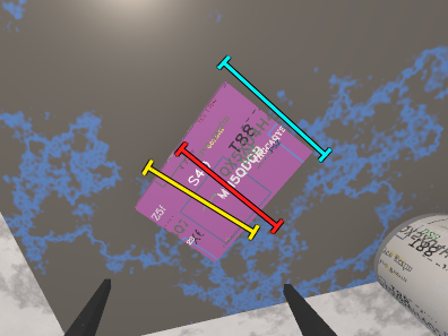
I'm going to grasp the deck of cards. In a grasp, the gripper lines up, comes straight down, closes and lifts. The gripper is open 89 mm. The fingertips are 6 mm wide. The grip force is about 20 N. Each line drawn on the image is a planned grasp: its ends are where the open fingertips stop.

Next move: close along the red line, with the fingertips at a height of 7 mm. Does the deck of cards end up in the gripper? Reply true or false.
false
